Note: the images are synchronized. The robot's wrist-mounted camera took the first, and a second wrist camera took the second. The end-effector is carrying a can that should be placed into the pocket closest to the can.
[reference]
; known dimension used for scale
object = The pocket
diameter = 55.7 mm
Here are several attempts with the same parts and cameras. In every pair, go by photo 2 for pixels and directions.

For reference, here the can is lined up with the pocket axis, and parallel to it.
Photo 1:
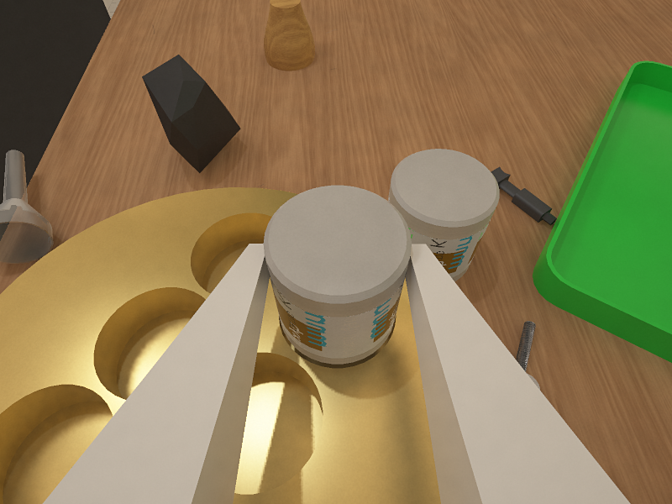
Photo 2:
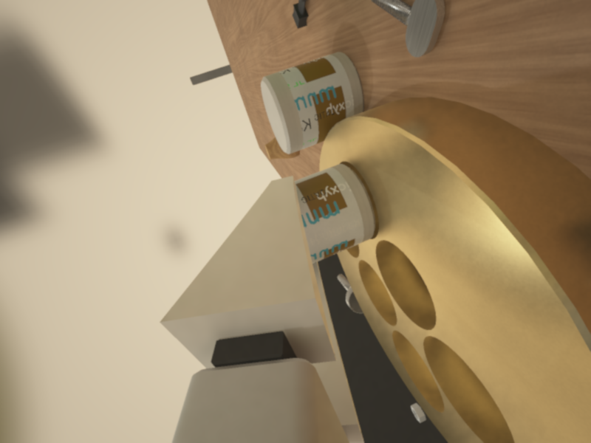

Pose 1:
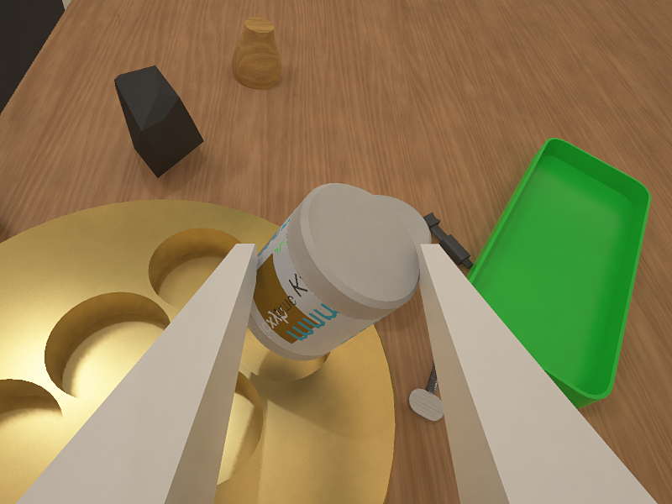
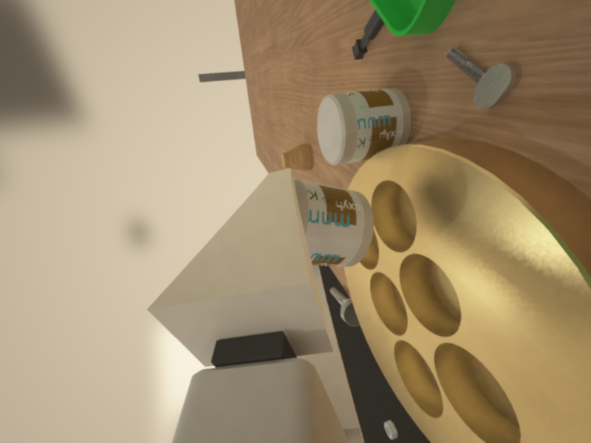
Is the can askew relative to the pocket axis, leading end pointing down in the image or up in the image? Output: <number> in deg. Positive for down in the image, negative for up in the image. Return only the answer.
17

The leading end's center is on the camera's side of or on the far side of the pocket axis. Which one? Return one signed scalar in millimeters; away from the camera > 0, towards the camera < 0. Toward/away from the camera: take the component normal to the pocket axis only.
-4

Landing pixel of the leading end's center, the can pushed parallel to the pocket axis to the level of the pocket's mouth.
(394,218)

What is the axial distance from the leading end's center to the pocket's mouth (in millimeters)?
36

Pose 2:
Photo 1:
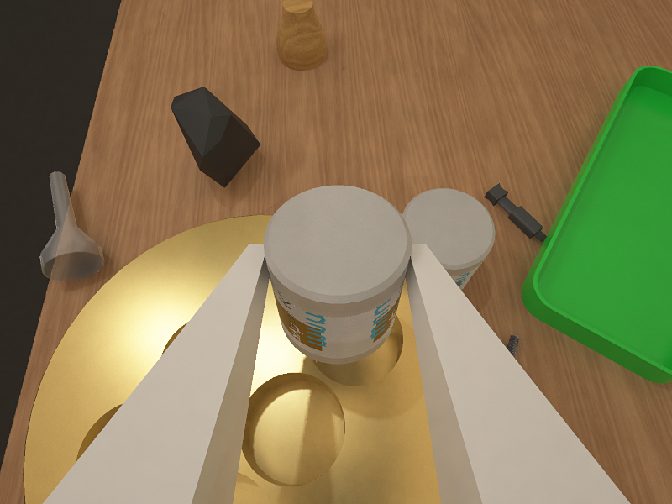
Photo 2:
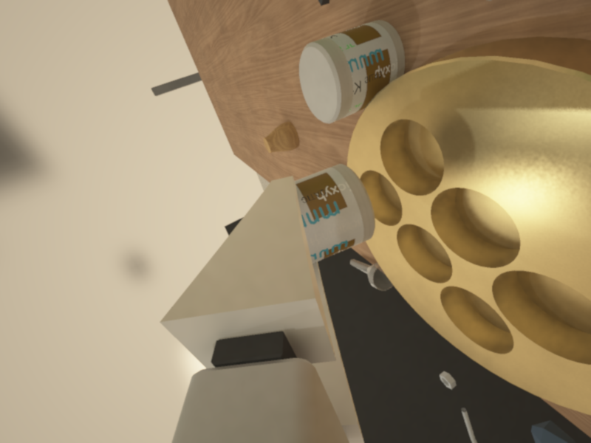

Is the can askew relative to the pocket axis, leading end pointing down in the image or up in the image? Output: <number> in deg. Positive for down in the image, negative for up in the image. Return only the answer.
6

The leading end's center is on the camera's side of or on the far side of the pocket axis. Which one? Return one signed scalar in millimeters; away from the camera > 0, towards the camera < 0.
6

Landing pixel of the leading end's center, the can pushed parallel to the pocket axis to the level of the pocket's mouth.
(408,172)

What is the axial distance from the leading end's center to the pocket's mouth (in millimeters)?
48

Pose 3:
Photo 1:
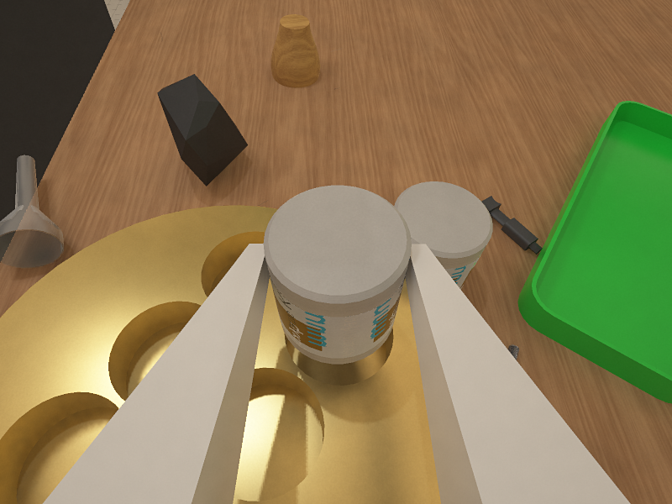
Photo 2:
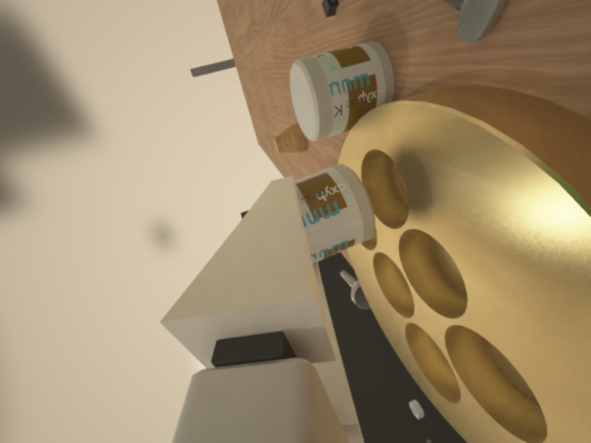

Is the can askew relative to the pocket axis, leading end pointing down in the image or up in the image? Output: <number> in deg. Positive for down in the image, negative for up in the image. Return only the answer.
-3

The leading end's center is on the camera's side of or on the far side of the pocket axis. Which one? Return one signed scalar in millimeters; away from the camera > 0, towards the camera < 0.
2

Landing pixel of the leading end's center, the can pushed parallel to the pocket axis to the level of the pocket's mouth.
(380,192)

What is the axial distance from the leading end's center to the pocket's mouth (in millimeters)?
20

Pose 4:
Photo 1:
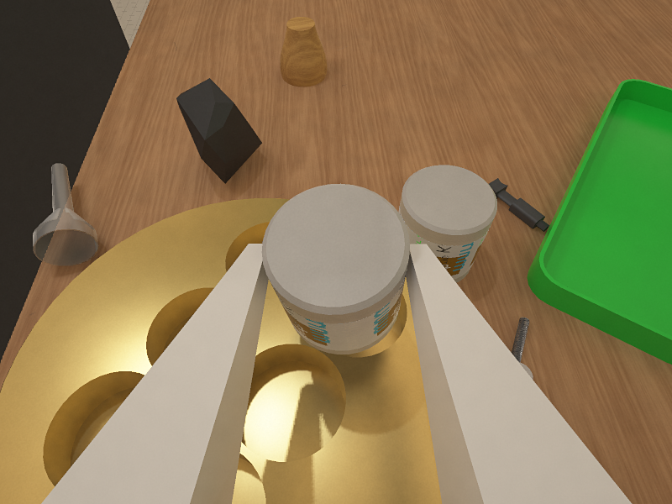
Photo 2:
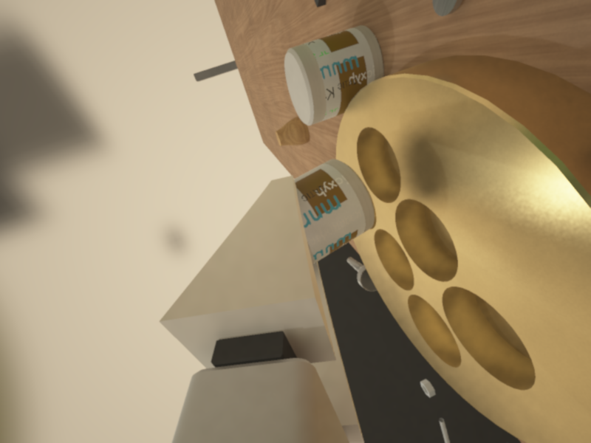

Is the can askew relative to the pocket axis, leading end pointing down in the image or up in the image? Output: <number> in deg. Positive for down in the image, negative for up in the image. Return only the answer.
-8

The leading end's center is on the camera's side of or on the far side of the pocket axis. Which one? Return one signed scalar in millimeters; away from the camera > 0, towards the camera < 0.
-4

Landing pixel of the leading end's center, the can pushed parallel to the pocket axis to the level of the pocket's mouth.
(384,180)

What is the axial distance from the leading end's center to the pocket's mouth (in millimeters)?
27
